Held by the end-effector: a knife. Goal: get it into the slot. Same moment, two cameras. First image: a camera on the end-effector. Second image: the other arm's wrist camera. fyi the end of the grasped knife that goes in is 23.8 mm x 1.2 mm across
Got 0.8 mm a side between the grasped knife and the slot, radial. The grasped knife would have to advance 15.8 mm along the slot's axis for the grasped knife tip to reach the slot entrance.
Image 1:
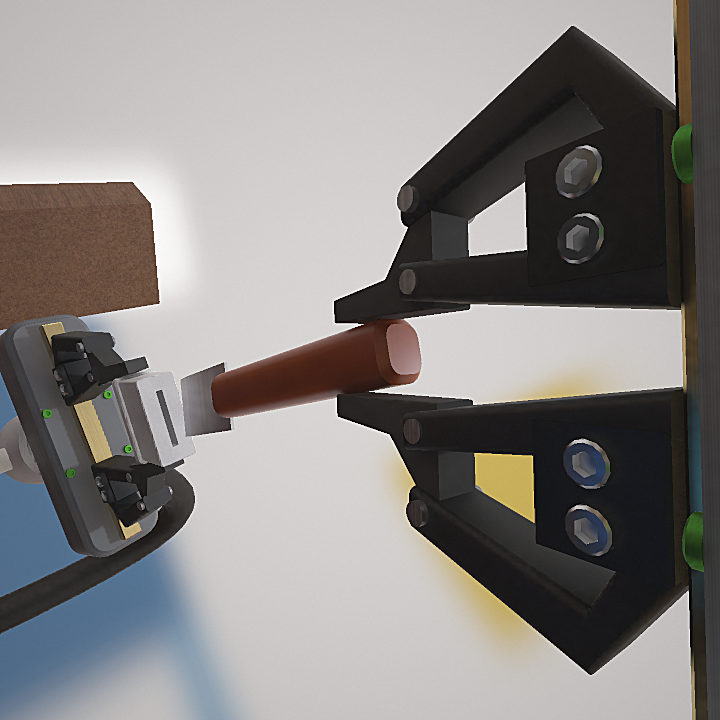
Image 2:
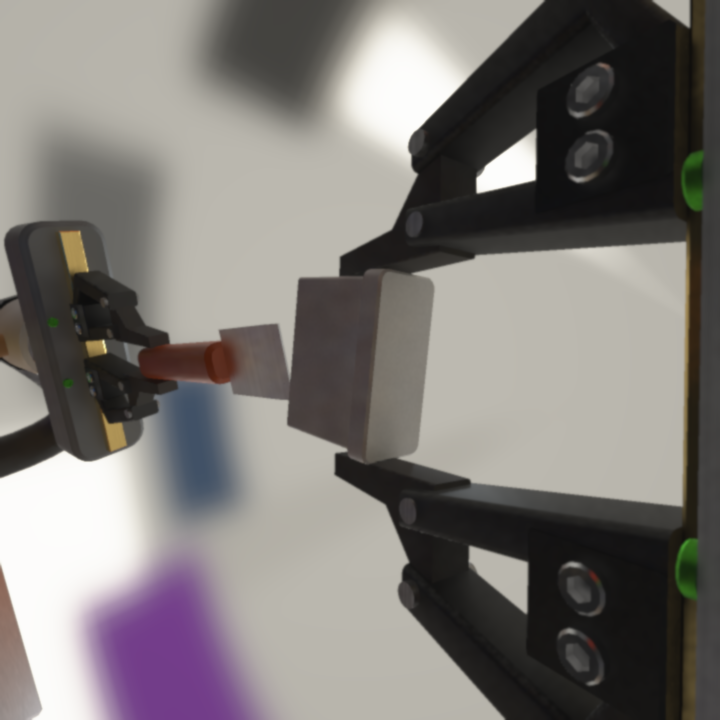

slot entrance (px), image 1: [167, 418]
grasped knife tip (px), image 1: [183, 407]
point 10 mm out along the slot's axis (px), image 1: [176, 419]
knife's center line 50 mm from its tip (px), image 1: [245, 391]
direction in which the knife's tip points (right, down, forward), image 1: [-0.68, 0.18, 0.71]
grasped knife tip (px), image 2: [286, 362]
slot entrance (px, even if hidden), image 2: [315, 353]
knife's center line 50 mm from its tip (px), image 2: [214, 361]
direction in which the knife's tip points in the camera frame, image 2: [0.67, 0.00, -0.75]
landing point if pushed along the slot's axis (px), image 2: [320, 369]
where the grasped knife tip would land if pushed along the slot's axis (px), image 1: [169, 406]
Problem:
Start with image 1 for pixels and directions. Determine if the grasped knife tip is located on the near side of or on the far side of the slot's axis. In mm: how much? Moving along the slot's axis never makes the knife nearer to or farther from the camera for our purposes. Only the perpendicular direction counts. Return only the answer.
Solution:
0.0 mm
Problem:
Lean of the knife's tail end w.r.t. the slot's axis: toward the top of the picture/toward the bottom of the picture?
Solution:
up
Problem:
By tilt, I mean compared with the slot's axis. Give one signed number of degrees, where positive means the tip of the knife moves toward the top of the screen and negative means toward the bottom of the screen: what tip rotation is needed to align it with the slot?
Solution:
7.7
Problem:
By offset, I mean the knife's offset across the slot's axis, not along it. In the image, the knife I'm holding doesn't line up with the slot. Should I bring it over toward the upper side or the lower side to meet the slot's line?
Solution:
lower
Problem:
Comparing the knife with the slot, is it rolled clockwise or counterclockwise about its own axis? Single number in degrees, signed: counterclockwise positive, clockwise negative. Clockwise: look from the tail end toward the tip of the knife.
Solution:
-14.1
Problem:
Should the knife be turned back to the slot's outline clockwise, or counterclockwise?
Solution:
counterclockwise
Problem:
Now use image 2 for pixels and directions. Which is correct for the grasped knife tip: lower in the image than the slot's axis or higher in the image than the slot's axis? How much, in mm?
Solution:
lower, 4.1 mm
